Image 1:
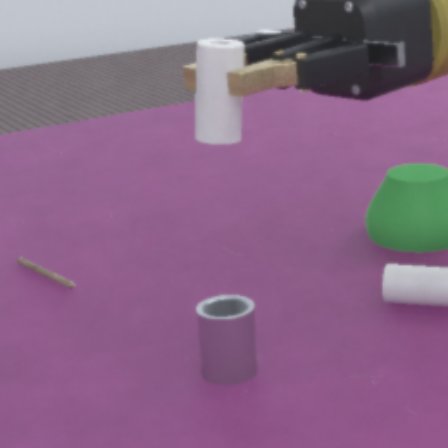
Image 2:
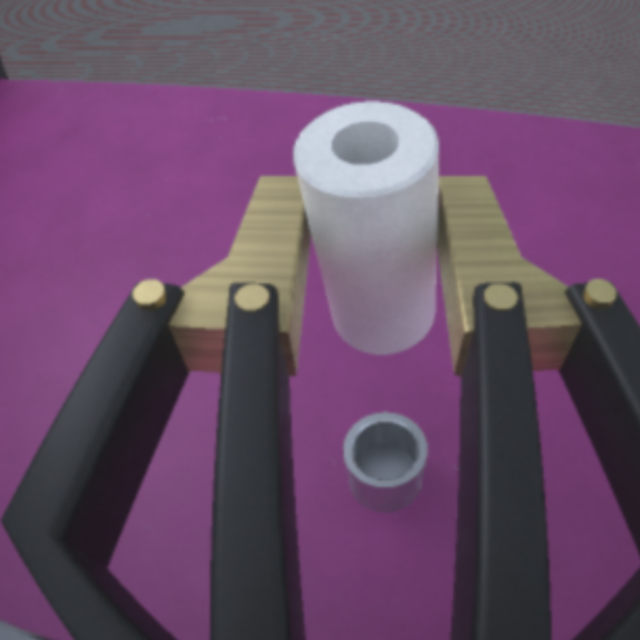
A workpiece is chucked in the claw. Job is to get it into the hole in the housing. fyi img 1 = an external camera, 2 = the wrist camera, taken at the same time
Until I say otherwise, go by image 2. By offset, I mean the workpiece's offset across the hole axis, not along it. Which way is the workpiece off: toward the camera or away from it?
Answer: Toward the camera, 2 mm.
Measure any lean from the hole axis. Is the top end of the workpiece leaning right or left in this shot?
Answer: Left.
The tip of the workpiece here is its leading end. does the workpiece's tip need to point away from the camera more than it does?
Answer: no
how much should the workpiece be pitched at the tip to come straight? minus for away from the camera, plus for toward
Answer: +4°
